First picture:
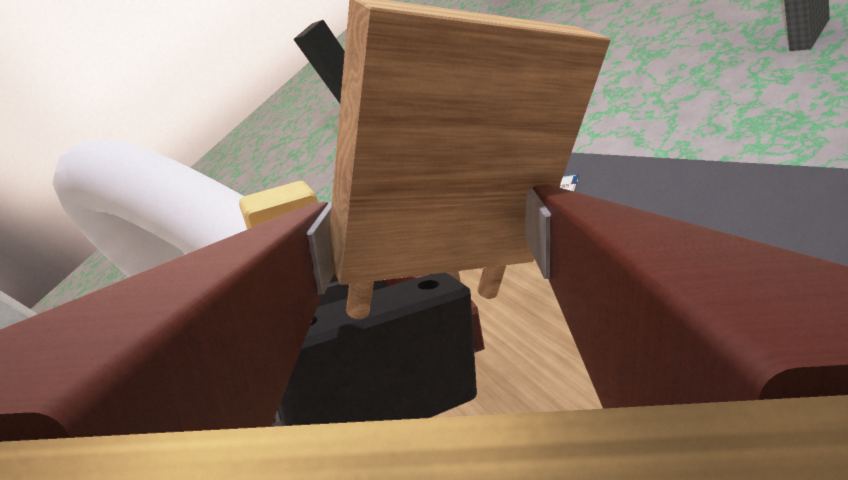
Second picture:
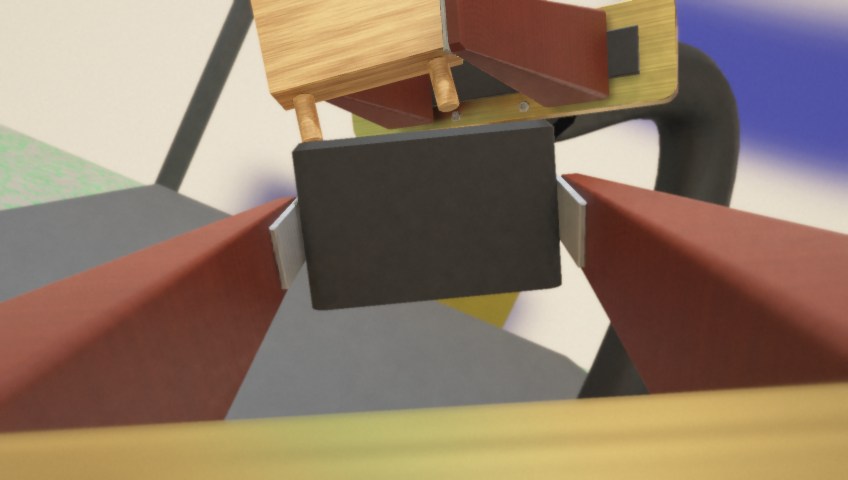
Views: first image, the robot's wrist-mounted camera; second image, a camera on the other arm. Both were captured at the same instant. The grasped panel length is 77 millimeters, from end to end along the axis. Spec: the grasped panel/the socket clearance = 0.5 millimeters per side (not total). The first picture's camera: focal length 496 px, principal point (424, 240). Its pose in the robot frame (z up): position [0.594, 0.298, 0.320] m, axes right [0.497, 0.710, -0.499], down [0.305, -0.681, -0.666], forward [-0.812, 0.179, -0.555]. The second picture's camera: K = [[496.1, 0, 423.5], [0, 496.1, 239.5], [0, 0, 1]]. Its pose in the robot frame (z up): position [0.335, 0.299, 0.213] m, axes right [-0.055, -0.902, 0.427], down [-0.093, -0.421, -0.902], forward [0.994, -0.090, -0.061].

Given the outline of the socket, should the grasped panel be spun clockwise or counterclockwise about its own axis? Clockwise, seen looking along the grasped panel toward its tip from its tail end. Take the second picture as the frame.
counterclockwise
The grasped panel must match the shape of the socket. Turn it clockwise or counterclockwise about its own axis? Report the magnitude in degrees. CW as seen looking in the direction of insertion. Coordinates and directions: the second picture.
2° counterclockwise
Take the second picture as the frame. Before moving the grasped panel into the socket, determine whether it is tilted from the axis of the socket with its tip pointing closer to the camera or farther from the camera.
closer
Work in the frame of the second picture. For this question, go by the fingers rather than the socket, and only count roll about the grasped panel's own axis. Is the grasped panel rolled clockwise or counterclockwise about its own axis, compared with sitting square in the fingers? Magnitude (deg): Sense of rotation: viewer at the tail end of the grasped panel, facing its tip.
24° counterclockwise
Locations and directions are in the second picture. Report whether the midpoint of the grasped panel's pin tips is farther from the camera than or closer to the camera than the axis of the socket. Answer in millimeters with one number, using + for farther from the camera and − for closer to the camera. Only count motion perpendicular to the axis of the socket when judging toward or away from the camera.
18.7
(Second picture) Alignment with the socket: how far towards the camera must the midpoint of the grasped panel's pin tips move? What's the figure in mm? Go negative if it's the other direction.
18.7
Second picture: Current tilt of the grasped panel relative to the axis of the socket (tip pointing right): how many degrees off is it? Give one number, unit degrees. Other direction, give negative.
8
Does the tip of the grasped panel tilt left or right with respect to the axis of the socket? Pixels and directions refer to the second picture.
right
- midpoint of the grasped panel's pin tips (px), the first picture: (426, 302)
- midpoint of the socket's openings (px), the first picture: (370, 302)
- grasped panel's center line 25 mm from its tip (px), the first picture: (442, 228)
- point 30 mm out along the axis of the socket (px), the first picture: (357, 211)
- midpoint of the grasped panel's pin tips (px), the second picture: (380, 126)
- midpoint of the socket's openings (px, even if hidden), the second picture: (419, 132)
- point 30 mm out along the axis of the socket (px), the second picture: (407, 10)
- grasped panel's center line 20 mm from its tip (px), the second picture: (366, 64)
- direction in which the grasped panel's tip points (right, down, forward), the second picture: [0.23, 0.96, -0.15]
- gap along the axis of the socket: 4.1 mm
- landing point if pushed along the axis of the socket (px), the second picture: (382, 140)
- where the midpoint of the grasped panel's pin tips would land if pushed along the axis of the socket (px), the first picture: (427, 315)
